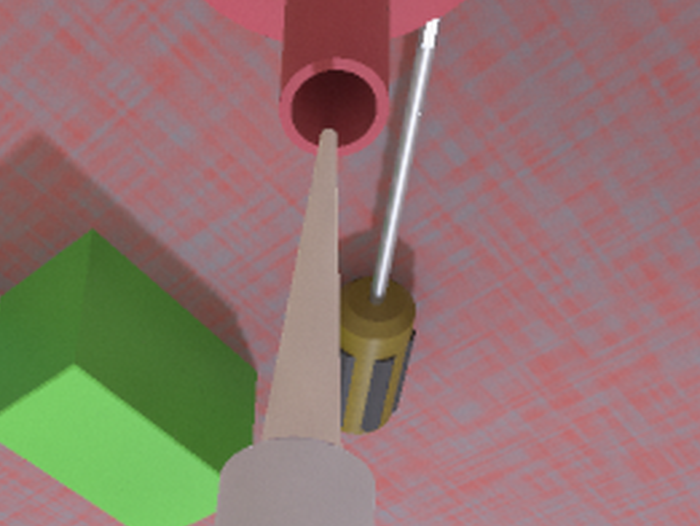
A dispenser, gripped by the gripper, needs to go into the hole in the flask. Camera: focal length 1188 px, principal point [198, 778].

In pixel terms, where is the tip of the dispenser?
[328, 135]
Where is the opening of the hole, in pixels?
[333, 109]
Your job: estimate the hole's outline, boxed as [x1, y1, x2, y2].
[290, 69, 377, 147]
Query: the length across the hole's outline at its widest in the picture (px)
87 px
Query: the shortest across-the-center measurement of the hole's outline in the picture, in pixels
77 px
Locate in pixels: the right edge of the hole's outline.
[377, 109]
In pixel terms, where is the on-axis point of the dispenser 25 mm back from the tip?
[314, 296]
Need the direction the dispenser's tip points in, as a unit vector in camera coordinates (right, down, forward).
[0.10, -0.93, 0.34]
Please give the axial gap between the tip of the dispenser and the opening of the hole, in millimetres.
3.7 mm
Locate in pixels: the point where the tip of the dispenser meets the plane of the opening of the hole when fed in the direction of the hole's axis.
[329, 114]
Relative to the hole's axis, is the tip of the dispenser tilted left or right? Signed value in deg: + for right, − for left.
2.3
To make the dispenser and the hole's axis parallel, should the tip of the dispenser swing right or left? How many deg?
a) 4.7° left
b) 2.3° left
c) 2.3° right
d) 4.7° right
b
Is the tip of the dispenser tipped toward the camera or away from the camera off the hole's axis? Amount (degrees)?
toward, 2.4°
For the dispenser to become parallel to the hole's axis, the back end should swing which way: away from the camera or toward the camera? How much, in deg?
toward, 2.4°
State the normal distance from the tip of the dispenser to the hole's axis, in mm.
0.8 mm
